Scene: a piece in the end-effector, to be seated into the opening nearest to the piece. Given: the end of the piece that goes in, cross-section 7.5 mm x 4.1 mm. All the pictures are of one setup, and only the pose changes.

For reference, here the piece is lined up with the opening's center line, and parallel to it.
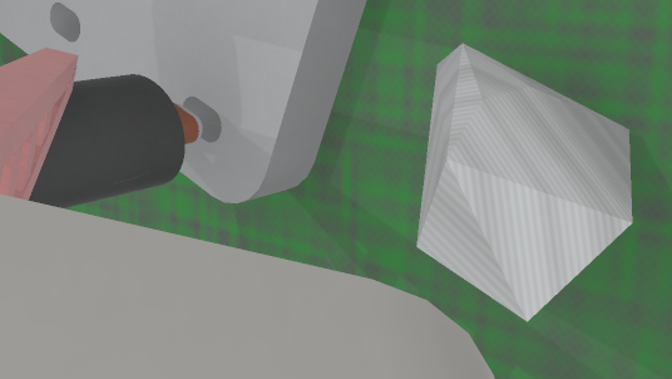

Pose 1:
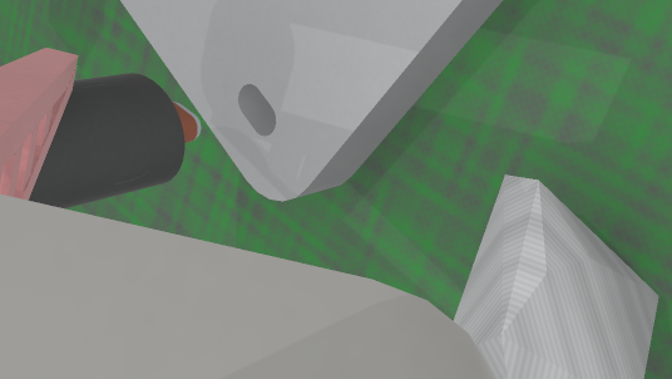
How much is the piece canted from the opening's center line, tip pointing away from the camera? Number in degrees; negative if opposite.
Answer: 1.0
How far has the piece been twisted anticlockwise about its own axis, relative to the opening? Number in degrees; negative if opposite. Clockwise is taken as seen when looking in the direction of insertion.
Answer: 19.0
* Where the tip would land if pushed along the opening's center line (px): (234, 112)
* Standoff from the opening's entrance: 9.9 mm

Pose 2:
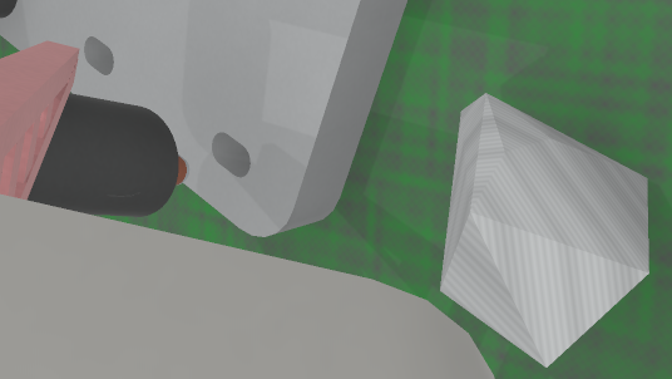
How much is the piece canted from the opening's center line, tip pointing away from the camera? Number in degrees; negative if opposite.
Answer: 10.0
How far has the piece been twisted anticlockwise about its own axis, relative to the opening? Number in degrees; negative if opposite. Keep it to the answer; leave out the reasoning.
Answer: -0.4
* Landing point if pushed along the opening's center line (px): (218, 156)
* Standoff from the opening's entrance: 8.9 mm

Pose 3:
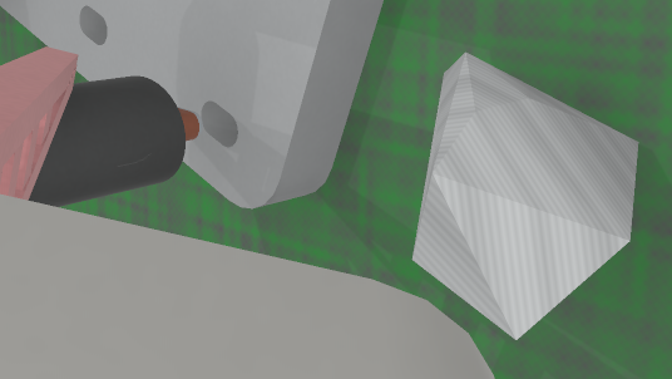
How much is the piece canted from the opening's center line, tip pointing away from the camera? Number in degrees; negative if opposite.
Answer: 4.5
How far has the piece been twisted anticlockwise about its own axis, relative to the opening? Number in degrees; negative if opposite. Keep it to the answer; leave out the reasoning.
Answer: 16.1
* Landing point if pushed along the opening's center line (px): (212, 117)
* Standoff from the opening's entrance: 4.7 mm

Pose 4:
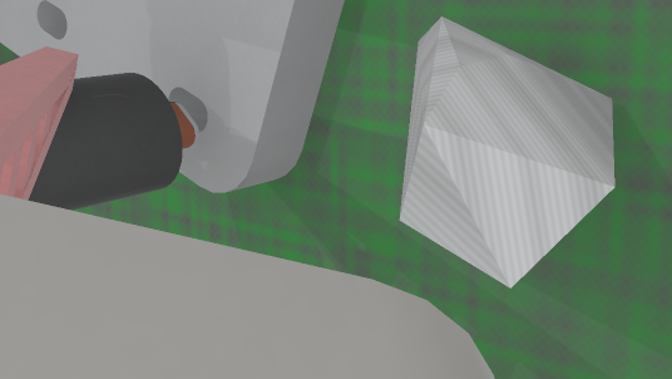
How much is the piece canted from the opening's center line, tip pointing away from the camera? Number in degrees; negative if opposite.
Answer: 1.8
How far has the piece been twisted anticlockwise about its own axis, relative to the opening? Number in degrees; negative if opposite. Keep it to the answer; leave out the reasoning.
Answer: -21.2
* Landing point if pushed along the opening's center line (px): (191, 122)
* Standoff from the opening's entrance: 1.3 mm

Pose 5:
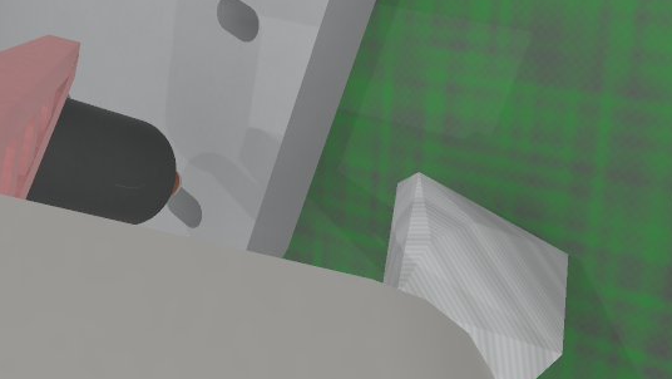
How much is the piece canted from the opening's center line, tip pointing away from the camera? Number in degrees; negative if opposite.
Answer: 14.4
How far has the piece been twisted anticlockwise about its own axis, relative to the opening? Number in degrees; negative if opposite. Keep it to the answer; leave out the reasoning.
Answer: 16.5
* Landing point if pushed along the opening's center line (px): (201, 171)
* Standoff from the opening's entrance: 7.4 mm

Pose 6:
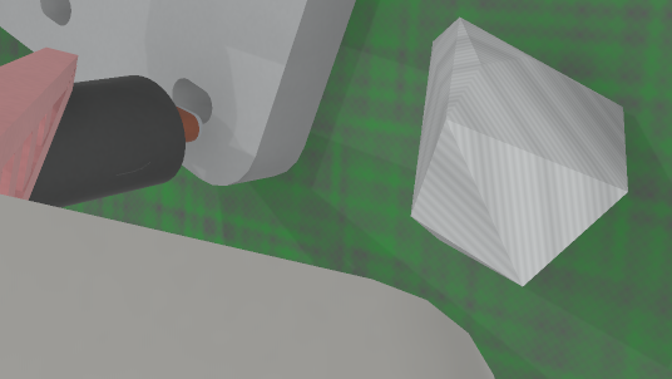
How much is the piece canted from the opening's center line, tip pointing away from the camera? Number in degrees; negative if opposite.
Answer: -1.6
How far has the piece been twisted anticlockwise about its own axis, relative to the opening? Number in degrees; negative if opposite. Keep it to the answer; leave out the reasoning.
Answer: 7.9
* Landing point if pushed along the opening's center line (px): (195, 120)
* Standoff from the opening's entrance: 1.7 mm

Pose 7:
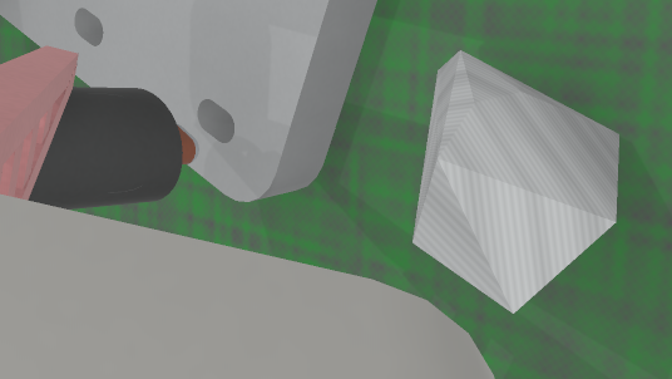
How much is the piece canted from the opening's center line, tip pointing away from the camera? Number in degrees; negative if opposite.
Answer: 4.2
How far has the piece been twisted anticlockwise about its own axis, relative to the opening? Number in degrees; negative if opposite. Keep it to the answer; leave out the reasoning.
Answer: -4.5
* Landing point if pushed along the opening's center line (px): (227, 135)
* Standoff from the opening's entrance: 8.5 mm
